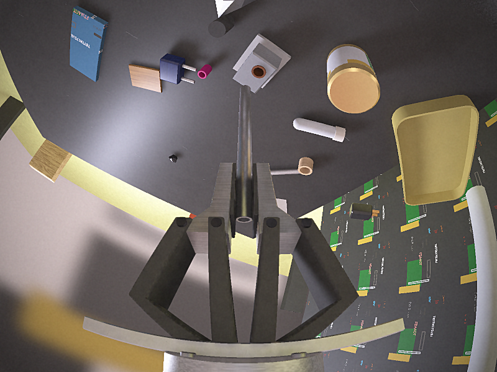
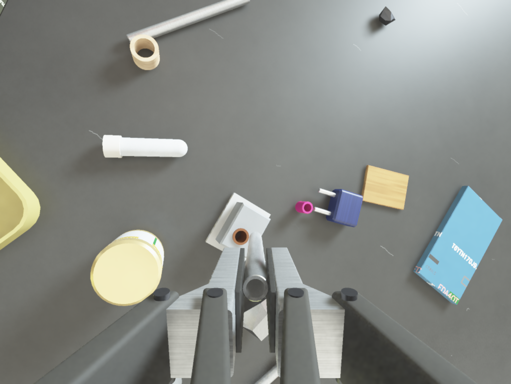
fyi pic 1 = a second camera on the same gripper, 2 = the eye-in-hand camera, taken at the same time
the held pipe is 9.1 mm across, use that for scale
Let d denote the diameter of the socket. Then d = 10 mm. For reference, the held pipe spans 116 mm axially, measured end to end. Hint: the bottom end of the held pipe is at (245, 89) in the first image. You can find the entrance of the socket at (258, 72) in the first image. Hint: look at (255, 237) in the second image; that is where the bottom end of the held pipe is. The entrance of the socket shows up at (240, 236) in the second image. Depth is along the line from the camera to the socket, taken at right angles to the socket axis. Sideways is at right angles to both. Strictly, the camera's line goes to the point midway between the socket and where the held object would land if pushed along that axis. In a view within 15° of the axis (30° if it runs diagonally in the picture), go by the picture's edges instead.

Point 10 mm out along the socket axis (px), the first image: (255, 77)
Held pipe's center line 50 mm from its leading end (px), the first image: (244, 129)
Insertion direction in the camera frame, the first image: [0.27, -0.83, 0.49]
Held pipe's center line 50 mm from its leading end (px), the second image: (255, 250)
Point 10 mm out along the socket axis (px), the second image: (243, 238)
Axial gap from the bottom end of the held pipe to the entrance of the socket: 28.3 mm
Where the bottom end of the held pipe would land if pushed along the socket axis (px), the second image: (246, 232)
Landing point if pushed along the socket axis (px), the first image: (253, 74)

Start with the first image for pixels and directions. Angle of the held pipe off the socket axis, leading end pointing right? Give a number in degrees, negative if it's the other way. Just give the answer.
-14.8

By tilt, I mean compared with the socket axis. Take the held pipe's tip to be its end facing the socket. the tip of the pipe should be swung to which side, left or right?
right

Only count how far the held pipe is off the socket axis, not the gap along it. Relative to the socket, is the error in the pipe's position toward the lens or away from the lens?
Away from the lens

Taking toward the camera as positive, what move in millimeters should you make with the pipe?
4.4 mm

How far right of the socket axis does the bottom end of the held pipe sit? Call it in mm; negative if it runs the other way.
-3.0

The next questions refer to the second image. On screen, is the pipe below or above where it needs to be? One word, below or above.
above

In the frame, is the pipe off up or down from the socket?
up
